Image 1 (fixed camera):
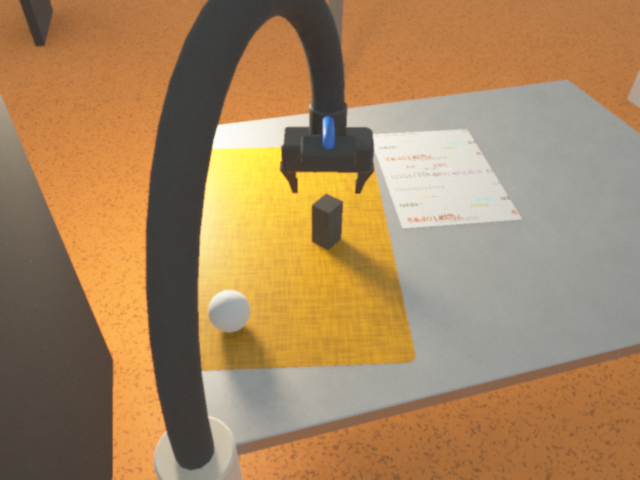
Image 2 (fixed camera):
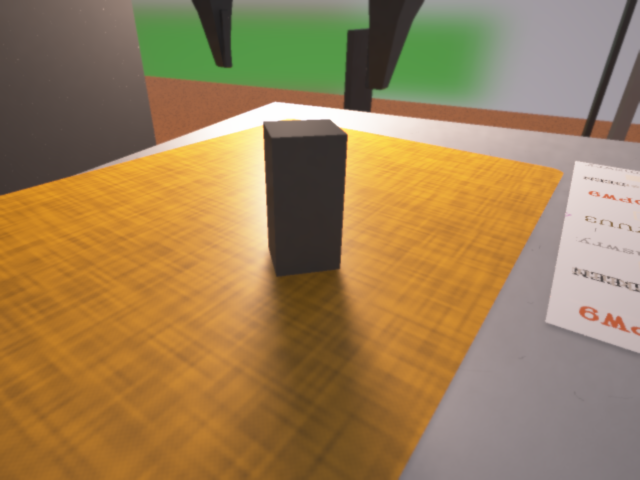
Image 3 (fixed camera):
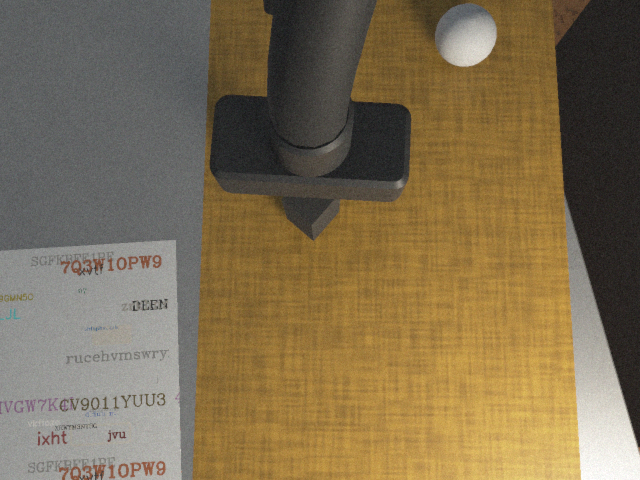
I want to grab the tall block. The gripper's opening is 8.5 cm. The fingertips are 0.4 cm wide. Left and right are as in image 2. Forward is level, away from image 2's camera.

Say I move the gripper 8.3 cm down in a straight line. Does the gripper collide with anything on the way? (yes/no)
yes
